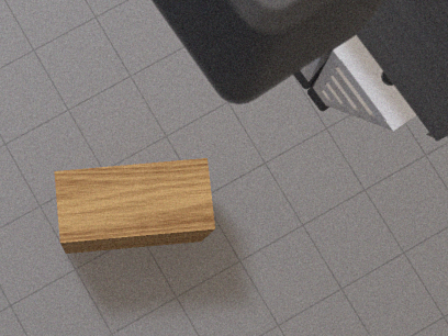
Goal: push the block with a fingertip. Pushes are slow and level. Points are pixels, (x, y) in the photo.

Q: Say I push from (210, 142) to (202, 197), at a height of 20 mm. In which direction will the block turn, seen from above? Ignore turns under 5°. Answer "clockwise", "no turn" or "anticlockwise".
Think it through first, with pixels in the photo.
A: In the photo, it goes mostly down.
The center of mass is at (132, 208).
The push's line passes right of the center of mass.
Pushing down, right of the center of mass, turns it clockwise.
Answer: clockwise
